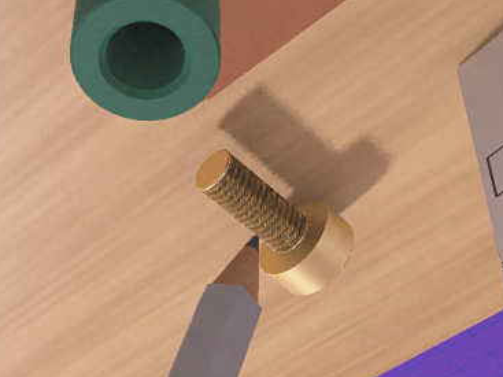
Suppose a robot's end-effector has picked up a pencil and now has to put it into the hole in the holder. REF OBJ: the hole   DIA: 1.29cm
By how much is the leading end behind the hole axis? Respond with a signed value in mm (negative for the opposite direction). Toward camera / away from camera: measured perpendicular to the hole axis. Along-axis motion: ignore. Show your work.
Leading end at (256, 237), hole at (145, 60)
Gap along the axis ≈ 34.5 mm
Pushed straight in, it lands at (250, 95)
Its miss has a component of 34.4 px away from the viewer
Scale that way ≈ 5.21 px/mm
Offset = 34.4 / 5.21 = 6.6 mm
Answer: 6.6

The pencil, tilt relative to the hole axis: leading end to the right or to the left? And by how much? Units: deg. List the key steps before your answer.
Leading end at (256, 237)
20 mm back along its center line: (220, 331)
If it were straight, that would be at (260, 337)
The difference has a component of 40.1 px to the left
At about 7.37 px/mm, that's 40.1 / 7.37 = 5.4 mm
Its back end leans asin(5.4 / 20) = 16° that way, so its leading end points to the right
Answer: 16° right

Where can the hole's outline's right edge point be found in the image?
(185, 60)

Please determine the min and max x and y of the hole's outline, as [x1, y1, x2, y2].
[105, 25, 185, 93]

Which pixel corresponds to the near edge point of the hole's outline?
(144, 25)

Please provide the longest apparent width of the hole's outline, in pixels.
80

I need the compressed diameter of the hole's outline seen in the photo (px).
68

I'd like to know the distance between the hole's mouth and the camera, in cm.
20.3 cm

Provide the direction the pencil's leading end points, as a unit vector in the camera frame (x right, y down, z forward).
[0.27, -0.72, 0.64]
